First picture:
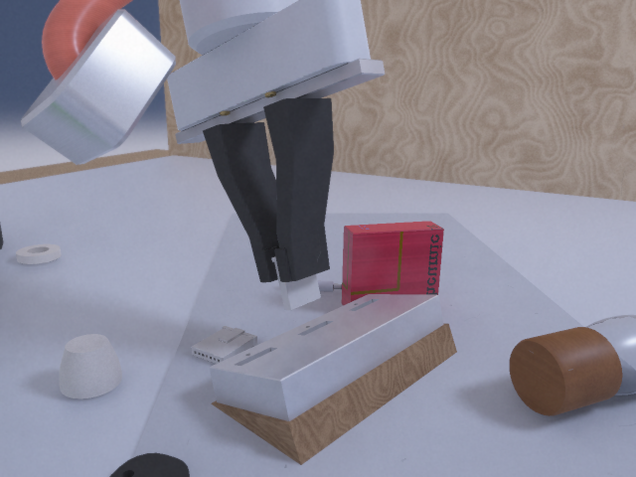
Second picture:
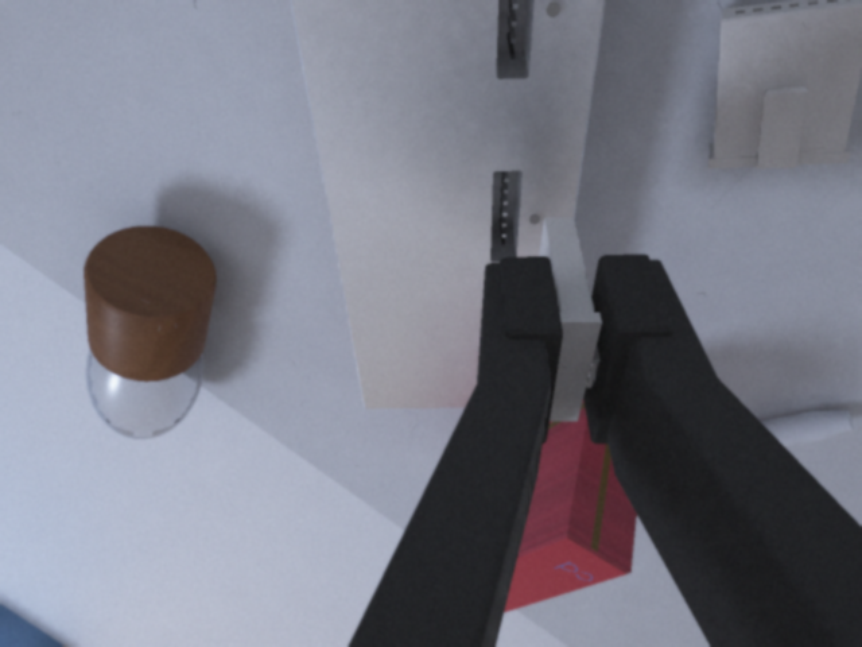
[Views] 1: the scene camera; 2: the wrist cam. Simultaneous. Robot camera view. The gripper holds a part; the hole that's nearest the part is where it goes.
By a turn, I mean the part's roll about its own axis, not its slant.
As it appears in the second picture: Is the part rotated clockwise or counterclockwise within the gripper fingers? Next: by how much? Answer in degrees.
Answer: clockwise, 2°
